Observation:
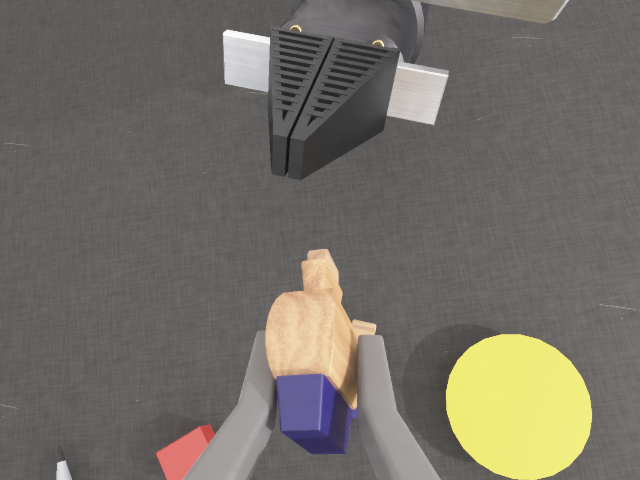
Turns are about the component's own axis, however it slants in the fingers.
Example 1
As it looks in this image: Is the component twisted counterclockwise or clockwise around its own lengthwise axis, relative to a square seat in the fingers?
counterclockwise
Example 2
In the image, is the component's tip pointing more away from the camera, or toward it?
away
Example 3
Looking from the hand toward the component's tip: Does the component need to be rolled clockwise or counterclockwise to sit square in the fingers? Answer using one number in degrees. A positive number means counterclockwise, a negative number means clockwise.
-17.0
